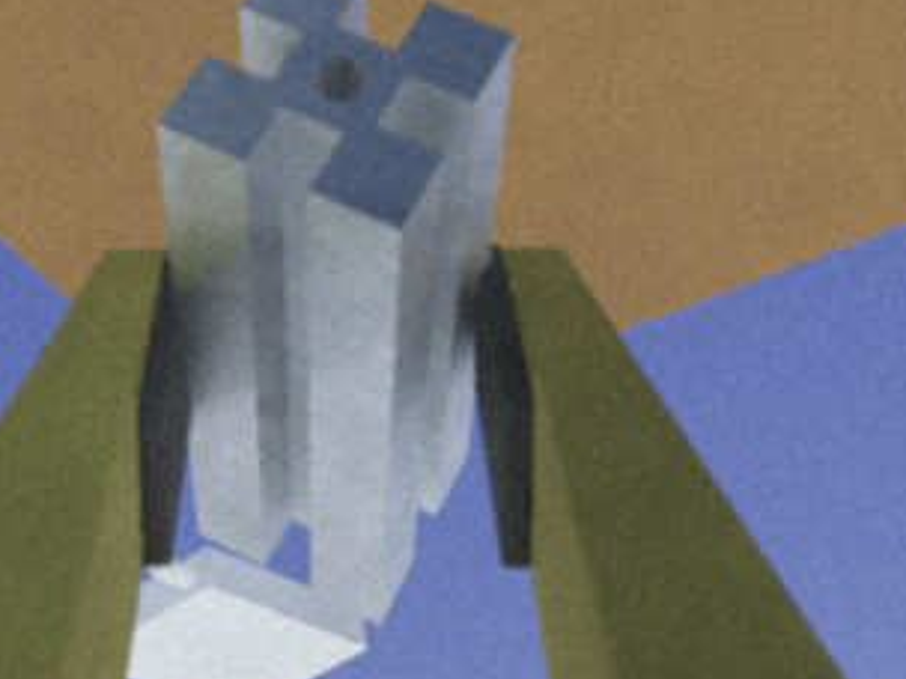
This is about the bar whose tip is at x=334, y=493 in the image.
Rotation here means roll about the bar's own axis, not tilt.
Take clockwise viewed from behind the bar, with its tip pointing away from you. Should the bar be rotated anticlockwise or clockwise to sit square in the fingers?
anticlockwise

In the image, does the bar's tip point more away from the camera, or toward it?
away
